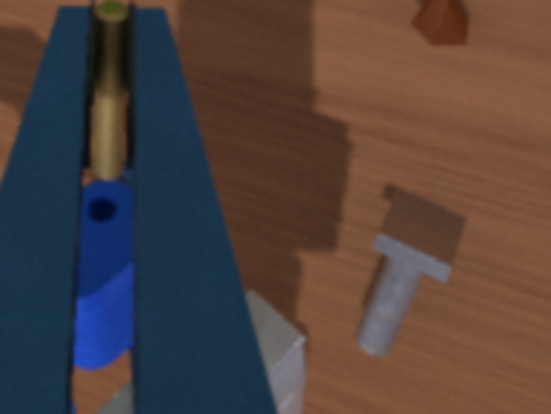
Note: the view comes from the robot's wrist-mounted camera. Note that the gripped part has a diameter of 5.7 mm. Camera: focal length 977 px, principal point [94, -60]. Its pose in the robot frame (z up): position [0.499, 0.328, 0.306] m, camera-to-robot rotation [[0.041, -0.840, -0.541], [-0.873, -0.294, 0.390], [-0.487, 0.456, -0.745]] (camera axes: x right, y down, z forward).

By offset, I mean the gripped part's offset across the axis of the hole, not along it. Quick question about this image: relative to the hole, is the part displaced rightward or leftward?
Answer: It's displaced rightward.
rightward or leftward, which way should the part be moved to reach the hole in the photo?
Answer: leftward
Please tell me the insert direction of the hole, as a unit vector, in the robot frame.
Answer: [-0.98, -0.03, -0.22]
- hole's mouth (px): [101, 208]
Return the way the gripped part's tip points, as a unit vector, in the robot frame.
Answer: [-1.00, -0.03, -0.02]
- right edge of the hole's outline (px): [116, 206]
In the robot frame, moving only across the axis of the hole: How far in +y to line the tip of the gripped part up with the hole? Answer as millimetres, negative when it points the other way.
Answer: 1
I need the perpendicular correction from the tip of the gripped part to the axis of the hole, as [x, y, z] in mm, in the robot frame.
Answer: [-0.7, 0.7, 2.8]
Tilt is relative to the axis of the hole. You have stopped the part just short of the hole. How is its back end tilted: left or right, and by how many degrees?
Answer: Right, 7°
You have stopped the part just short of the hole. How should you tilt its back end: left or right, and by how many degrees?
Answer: Left, 7°
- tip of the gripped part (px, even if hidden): [108, 171]
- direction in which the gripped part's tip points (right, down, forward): [-0.01, 0.84, 0.54]
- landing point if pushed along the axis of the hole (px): [112, 198]
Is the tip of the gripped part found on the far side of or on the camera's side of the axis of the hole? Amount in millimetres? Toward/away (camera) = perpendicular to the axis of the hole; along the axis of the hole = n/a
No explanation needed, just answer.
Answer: far side, 2 mm
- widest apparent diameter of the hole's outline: 31 px
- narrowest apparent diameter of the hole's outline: 27 px
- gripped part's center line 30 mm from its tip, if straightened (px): [93, 69]
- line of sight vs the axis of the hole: 32°
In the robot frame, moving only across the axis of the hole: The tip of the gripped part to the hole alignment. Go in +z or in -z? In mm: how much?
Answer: +z, 3 mm
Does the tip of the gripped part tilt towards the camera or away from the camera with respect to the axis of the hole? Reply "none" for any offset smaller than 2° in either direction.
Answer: towards
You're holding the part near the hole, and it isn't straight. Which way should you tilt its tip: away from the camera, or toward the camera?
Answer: away
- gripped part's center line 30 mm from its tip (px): [111, 47]
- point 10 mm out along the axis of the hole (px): [97, 179]
